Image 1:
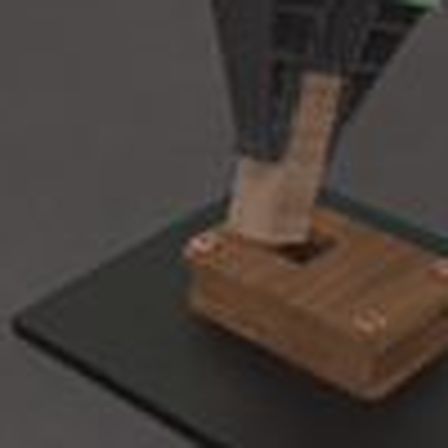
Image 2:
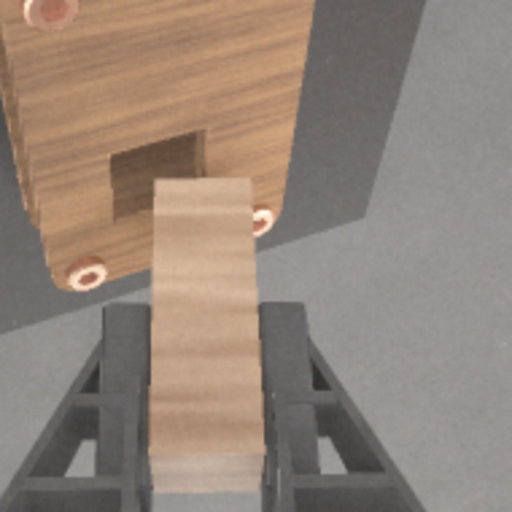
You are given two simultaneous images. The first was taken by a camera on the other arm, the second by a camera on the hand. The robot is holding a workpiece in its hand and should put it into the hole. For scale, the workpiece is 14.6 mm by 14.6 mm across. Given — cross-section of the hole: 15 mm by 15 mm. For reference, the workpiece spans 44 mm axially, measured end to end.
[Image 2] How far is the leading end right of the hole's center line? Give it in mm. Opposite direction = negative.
3.8
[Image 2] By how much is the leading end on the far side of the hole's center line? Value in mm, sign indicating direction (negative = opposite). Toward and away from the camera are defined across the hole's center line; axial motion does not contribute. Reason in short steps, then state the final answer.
Image 2: leading end at (202, 207), hole at (159, 176)
Image 1: leading end at (265, 234), hole at (300, 243)
Let g be the gap along the axis, d the offset away from image 2's camera, and s the offset to the right in image 2
s ≈ 3.8 mm
In image 2 it looks 7.4 mm out along the axis: 0.79 g + 0.61 d - 0.01 s = 7.4
In image 1 it looks -8.9 mm across the axis (right is positive): -0.91 d - 0.41 s = -8.9
Solving: g = 3.2 mm, d = 8.1 mm
Answer: 8.1
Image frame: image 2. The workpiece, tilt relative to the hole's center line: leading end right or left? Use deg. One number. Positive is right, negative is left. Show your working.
Leading end at (202, 207)
30 mm back along its center line: (205, 379)
If it were straight, that would be at (283, 362)
The difference has a component of 77.2 px left
At about 7.11 px/mm, that's 77.2 / 7.11 = 10.9 mm
Its rear end leans asin(10.9 / 30) = 21° that way, so its leading end points right
Answer: 21
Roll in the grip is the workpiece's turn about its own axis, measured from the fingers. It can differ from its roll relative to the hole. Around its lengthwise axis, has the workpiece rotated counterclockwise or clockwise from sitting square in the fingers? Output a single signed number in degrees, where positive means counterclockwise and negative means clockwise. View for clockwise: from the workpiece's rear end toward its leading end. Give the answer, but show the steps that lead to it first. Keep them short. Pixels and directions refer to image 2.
Across its leading end, its midline runs from (156, 207) to (249, 206)
Square in the fingers, that would run from (156, 207) to (249, 206)
So it's rolled about 0°
Answer: 0
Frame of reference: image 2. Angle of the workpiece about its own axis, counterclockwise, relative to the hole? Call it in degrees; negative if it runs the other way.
2
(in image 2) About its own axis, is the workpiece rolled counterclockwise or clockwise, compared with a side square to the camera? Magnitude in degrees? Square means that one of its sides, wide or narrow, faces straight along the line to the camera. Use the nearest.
0°
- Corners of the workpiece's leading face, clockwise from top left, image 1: (226, 228), (262, 224), (304, 240), (269, 244)
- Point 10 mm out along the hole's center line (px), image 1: (300, 211)
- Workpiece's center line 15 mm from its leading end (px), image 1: (277, 179)
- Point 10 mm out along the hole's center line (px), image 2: (183, 224)
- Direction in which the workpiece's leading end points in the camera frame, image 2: [-0.01, -0.84, 0.54]
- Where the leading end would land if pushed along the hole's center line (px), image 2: (195, 192)
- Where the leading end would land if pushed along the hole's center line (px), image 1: (266, 244)
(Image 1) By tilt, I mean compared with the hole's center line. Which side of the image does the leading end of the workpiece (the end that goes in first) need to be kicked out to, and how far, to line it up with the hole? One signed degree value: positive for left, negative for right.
-13°
